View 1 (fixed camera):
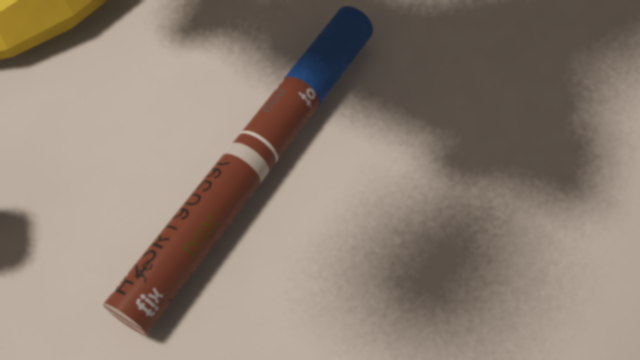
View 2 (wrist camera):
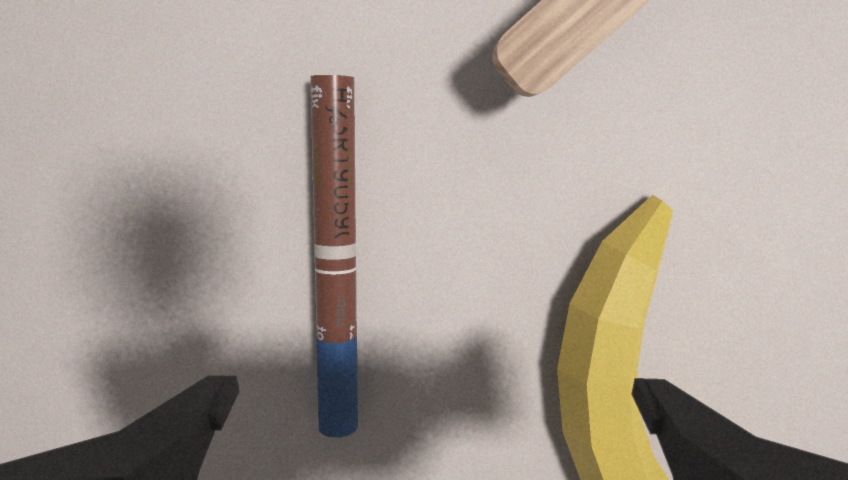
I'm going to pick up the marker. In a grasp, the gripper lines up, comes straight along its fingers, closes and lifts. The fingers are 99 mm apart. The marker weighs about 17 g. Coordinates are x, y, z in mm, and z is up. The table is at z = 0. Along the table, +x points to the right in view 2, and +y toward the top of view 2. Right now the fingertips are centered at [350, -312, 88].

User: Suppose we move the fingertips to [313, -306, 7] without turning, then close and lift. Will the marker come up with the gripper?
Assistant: Yes

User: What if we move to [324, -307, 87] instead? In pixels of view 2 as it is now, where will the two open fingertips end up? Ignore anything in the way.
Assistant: [133, 362] and [525, 365]

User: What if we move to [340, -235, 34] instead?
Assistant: [250, 86] and [557, 85]

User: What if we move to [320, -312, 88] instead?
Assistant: [121, 381] and [511, 384]

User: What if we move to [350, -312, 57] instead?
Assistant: [273, 338] and [596, 340]

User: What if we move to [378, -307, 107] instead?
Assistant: [333, 402] and [799, 405]

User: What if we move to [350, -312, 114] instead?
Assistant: [193, 440] and [678, 444]
